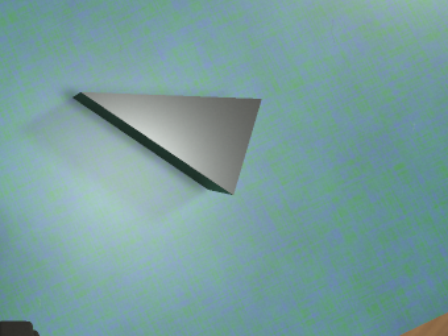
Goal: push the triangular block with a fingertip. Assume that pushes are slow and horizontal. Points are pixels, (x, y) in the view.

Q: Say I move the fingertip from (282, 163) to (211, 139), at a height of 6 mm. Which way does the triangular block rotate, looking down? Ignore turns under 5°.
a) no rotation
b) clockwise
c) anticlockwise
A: a
